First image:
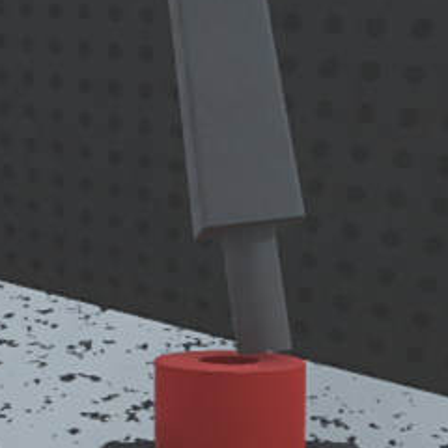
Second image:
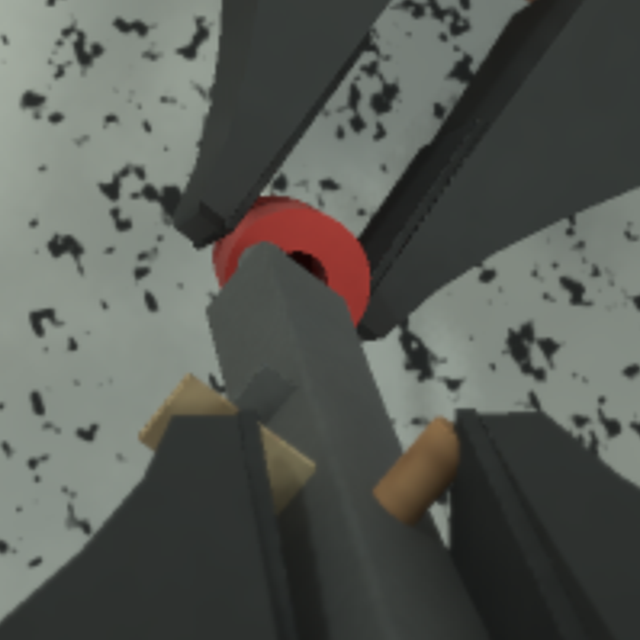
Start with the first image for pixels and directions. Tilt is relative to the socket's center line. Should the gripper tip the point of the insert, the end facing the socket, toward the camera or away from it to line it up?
Away from it
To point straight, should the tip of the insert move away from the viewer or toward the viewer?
away
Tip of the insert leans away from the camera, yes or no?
No
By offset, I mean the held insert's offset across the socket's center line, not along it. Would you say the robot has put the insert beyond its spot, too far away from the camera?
Yes
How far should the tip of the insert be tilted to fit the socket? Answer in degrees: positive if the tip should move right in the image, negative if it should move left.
-8.0°
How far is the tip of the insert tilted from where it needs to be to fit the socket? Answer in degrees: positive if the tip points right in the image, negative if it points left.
+8.0°
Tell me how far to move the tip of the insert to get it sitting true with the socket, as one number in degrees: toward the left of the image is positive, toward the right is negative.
8.0°
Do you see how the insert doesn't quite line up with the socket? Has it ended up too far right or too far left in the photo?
It's ended up too far right.
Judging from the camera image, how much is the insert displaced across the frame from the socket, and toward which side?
3.1 mm toward the right
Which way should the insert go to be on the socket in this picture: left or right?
left
